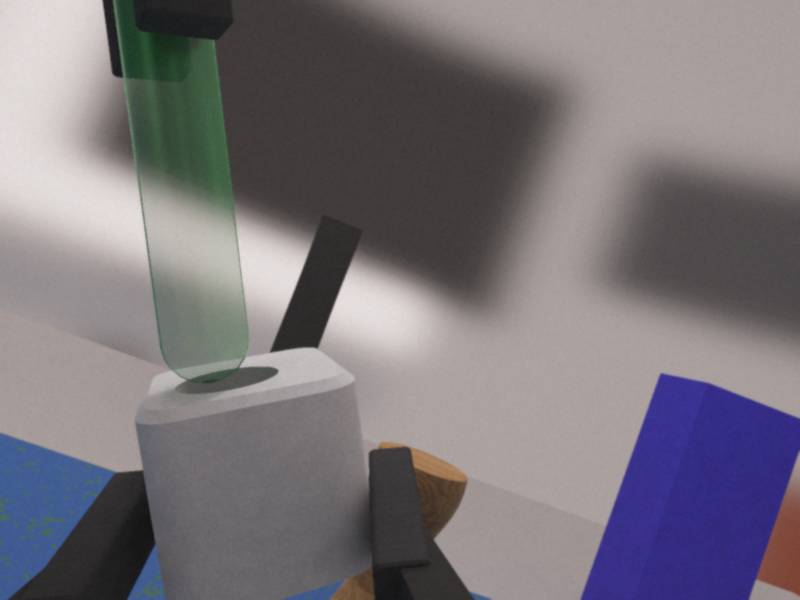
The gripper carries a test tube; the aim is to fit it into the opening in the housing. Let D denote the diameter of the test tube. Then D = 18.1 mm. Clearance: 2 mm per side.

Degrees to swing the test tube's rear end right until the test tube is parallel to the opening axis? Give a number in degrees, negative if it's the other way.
-1
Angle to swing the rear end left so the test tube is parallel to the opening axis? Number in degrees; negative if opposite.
+1
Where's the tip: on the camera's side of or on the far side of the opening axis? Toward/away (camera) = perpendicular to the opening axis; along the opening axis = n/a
camera's side
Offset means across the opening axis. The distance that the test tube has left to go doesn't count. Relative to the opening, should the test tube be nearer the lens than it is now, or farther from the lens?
Farther
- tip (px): (210, 381)
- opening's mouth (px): (228, 379)
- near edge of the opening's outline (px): (230, 390)
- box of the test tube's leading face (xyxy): [202, 379, 219, 383]
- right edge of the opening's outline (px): (278, 369)
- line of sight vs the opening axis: 78°
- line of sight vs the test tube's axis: 79°
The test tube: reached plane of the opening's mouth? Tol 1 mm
yes
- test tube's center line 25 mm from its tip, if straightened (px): (192, 265)
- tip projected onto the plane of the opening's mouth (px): (211, 384)
